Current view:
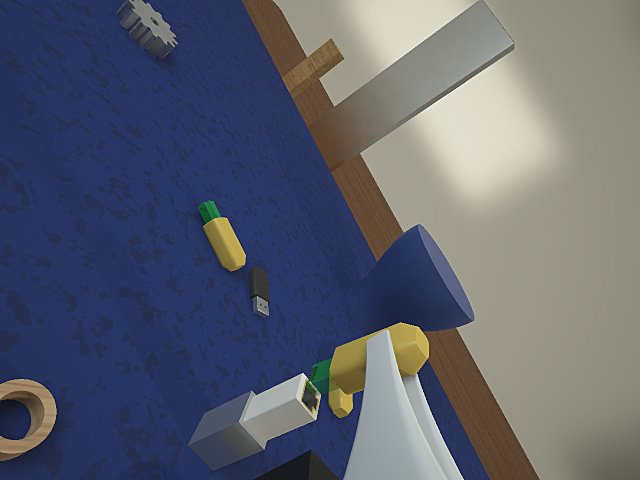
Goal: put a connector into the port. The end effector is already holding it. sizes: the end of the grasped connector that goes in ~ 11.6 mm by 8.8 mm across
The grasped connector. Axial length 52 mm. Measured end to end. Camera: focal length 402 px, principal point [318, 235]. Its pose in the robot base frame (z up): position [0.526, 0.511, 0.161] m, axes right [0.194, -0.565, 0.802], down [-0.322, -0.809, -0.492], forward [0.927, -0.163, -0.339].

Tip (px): [313, 380]
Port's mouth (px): [309, 395]
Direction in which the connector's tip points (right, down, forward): [-0.77, 0.44, 0.46]
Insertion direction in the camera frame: [-0.80, 0.49, 0.34]
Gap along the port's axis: 7.9 mm
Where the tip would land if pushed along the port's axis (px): [299, 387]
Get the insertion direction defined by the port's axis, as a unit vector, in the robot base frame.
[0.00, 0.00, -1.00]
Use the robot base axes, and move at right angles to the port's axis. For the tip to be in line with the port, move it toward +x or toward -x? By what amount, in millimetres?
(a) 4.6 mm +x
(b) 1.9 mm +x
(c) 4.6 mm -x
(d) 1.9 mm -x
b
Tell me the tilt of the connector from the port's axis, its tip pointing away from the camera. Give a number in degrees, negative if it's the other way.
6.8
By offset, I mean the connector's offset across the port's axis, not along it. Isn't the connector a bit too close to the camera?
Yes
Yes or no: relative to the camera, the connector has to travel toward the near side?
No
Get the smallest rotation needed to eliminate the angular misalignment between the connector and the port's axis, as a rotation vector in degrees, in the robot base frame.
[0, 8, 0]
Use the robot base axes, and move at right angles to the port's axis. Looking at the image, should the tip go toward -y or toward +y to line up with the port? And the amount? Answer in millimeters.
-y, 6.8 mm
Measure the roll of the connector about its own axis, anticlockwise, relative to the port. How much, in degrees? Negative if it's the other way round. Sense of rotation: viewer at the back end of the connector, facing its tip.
1.4
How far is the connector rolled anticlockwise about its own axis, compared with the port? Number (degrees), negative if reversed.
1.4
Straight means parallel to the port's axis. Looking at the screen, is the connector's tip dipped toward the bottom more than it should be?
No
